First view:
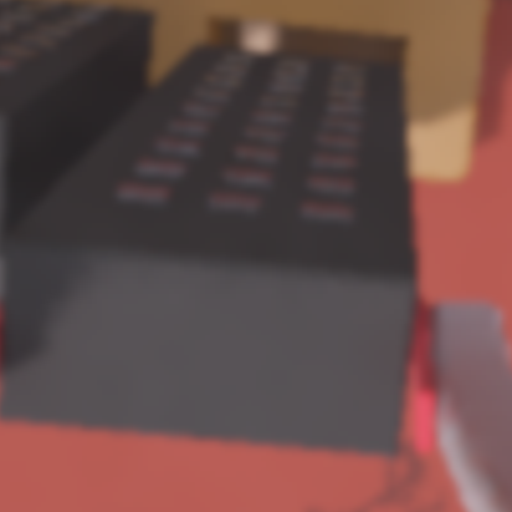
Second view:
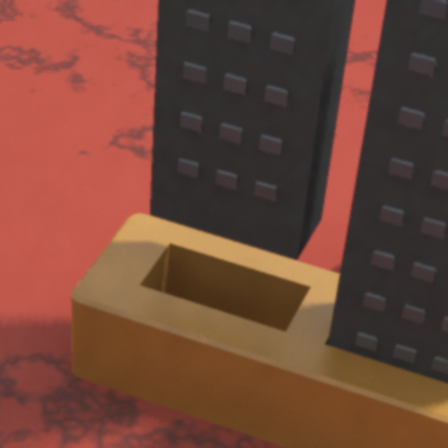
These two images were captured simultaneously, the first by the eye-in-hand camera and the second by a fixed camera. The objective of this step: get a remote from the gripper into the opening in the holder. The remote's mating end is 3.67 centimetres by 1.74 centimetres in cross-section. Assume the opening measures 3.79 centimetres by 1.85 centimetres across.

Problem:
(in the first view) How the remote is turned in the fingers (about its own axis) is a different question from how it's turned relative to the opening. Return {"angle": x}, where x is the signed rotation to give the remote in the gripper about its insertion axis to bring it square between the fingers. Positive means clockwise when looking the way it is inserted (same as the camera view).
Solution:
{"angle": -5}
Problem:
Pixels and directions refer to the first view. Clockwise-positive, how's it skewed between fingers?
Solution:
+5°
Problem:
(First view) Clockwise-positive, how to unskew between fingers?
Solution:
-5°
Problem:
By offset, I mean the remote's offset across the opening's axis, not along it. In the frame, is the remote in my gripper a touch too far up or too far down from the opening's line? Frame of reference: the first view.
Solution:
down
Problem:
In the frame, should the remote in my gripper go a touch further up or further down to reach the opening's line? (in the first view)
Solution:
up
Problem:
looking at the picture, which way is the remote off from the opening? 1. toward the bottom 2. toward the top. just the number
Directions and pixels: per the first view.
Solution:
1
